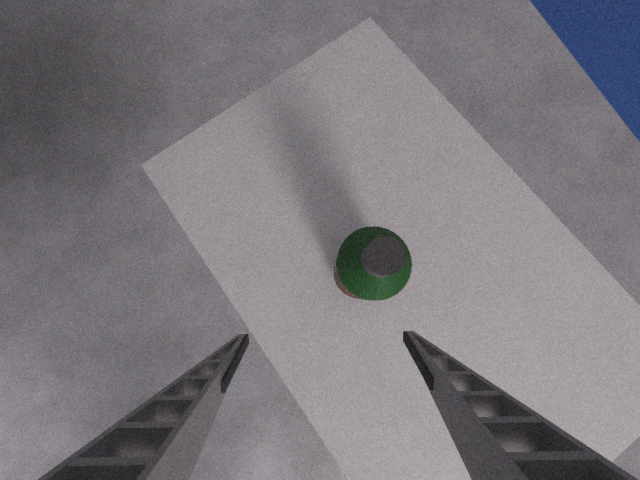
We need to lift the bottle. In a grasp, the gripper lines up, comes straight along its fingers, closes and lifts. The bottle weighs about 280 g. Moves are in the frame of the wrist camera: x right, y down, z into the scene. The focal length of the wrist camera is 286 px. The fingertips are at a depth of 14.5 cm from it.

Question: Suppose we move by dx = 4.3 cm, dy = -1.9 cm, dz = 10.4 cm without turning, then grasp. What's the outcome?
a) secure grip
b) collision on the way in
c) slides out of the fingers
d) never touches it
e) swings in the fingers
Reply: a

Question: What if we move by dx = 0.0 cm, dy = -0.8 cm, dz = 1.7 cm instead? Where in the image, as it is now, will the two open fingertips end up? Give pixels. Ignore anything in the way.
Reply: (256, 315) and (394, 312)

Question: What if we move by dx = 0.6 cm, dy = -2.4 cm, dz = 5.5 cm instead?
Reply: (276, 276) and (388, 274)
